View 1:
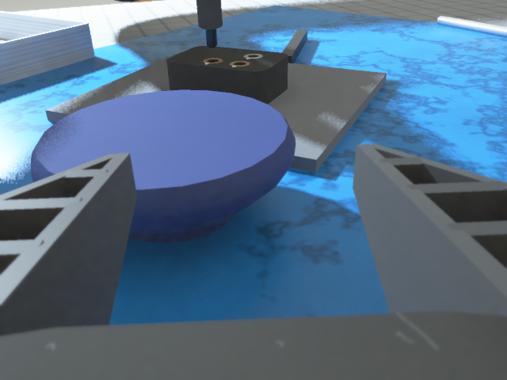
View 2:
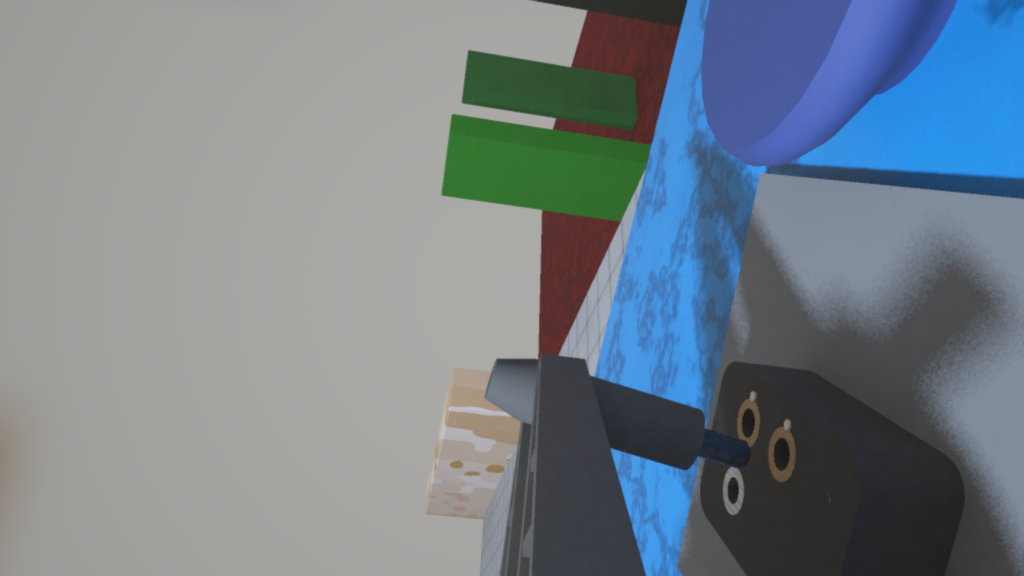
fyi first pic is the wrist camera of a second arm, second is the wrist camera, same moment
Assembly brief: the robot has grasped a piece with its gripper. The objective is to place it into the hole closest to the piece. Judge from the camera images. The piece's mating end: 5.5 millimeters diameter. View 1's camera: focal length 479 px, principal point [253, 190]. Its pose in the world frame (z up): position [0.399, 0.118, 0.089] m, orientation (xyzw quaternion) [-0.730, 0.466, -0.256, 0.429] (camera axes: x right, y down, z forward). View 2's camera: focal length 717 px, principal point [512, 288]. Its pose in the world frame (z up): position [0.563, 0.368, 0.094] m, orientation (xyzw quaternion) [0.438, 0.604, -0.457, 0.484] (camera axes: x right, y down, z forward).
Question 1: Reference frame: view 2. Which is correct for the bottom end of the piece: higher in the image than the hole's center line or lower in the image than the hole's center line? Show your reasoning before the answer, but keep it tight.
Leading end at [745, 455], hole at [781, 454]
Gap along the axis ≈ 7.2 mm
Pushed straight in, it lands at [781, 459]
Its miss has a component of 5.5 px down in the image
Scale that way ≈ 5.35 px/mm
Offset = 5.5 / 5.35 = 1.0 mm
Final answer: Lower
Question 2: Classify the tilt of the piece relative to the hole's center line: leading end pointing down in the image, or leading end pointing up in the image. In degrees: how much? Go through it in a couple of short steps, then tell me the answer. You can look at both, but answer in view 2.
Leading end at [745, 455]
50 mm back along its center line: [493, 379]
If it were straight, that would be at [484, 427]
The difference has a component of 49.4 px up in the image
At about 5.52 px/mm, that's 49.4 / 5.52 = 8.9 mm
Its back end leans asin(8.9 / 50) = 10° that way, so its leading end points down in the image
Final answer: 10 degrees down
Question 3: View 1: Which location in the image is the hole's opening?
[212, 60]
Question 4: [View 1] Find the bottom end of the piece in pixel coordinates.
[212, 46]
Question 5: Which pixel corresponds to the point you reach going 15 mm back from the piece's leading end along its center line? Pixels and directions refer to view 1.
[209, 16]
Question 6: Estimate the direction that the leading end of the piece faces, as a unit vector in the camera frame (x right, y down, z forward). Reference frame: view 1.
[0.02, 0.76, 0.65]
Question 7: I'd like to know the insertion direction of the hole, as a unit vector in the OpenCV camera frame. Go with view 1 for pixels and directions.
[0.02, 0.87, 0.50]
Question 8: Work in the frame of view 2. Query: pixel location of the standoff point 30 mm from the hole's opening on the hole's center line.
[629, 437]
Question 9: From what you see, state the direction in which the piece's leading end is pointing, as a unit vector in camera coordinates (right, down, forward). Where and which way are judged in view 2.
[0.95, 0.30, 0.06]
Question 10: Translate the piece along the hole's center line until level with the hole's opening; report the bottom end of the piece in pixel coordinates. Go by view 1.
[213, 60]
